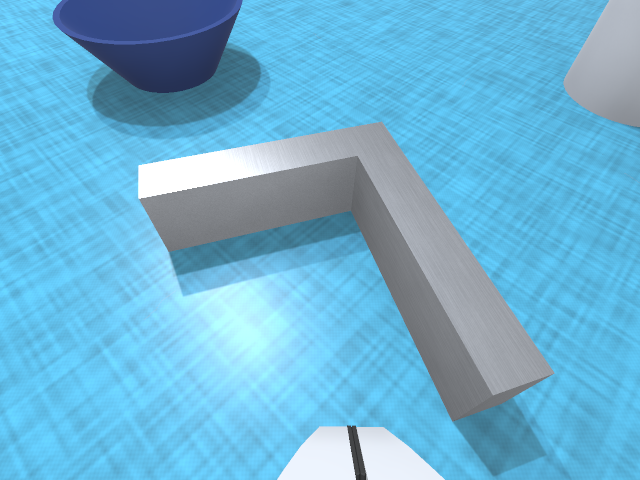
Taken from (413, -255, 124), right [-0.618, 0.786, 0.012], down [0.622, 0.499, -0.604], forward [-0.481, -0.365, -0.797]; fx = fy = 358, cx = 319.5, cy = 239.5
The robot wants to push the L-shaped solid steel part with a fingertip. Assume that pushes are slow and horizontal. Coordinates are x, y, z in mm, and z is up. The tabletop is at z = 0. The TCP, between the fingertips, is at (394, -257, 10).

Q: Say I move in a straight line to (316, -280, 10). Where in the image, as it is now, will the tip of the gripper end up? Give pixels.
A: (414, 228)

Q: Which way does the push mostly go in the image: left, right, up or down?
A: up

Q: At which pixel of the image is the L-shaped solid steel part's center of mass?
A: (340, 222)

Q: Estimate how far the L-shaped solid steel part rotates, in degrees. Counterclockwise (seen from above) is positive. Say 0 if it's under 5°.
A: 29
